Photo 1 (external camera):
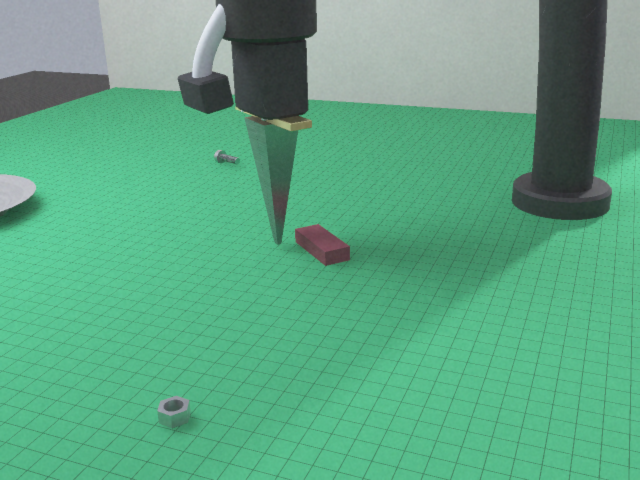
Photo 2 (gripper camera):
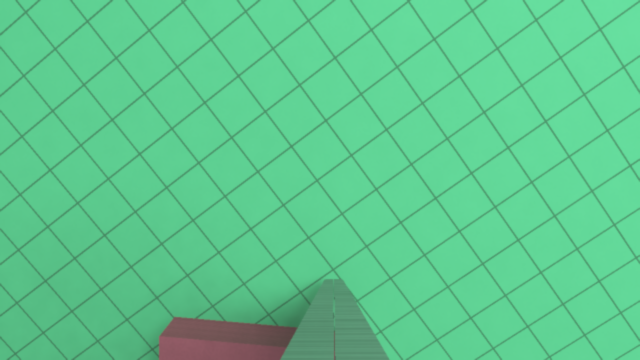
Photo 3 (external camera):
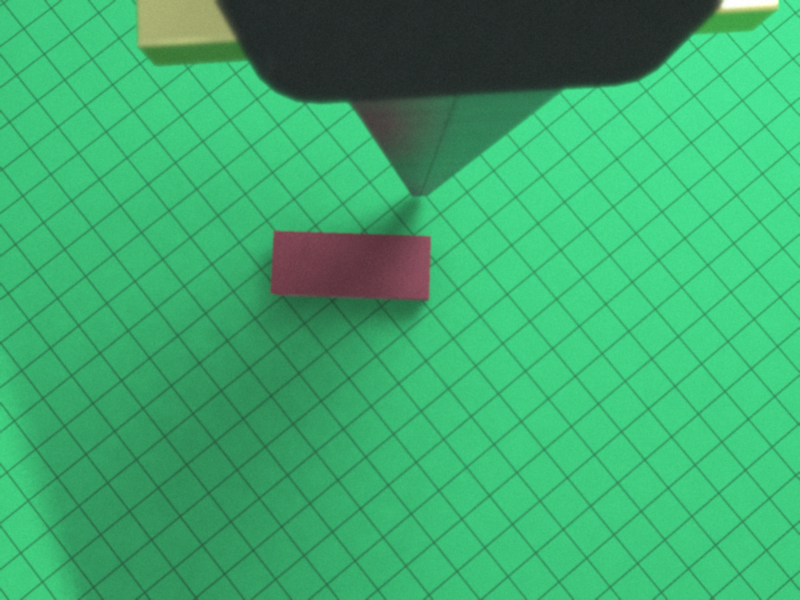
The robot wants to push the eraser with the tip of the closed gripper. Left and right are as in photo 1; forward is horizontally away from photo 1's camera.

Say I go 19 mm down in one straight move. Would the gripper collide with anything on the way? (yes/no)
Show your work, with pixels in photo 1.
Path of the gripper's tip: [277, 243] to [278, 263]
Height above the table: 4 mm to -15 mm
After 4 mm, a finger hits the table at [279, 247].
Answer: yes
